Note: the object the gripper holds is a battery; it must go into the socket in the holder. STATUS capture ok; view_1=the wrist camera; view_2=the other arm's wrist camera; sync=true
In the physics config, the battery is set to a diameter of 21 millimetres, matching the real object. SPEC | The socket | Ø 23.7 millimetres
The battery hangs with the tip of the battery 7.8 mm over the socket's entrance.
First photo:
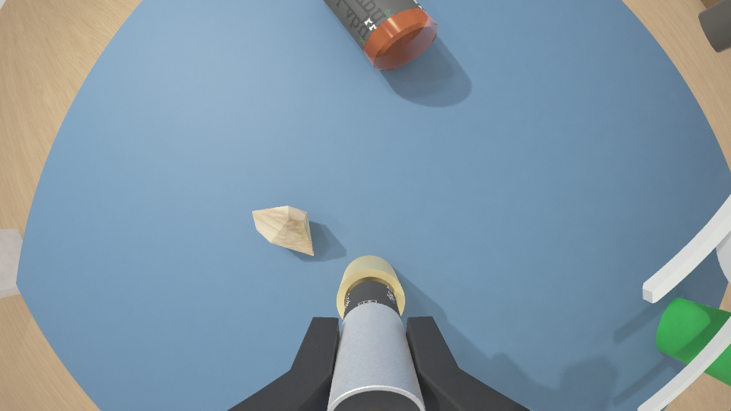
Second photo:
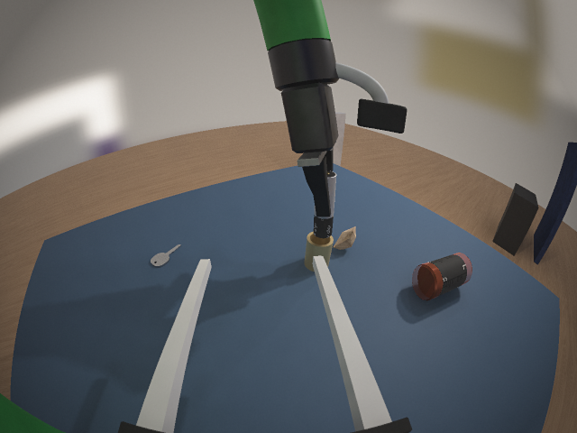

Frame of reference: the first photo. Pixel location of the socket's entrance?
(370, 302)
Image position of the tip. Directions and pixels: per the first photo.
(371, 304)
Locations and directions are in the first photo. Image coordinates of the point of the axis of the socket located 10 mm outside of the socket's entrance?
(371, 309)
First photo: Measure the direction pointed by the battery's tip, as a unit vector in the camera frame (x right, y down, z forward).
[0.00, -0.05, 1.00]
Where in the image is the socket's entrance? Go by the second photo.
(320, 238)
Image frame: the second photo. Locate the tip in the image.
(322, 233)
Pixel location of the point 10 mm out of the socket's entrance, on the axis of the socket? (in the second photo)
(321, 231)
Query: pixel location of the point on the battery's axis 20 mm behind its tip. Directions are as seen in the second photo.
(323, 217)
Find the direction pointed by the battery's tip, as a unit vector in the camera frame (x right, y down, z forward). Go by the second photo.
[0.05, 0.84, 0.54]
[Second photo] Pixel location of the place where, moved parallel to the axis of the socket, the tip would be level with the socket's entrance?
(321, 238)
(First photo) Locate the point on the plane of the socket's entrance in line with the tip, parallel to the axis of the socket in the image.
(370, 298)
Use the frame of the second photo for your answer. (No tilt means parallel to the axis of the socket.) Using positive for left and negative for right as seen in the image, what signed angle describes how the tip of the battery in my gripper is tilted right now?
-4°
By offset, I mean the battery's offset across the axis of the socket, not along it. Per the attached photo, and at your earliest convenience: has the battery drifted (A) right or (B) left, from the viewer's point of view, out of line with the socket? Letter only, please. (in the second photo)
A
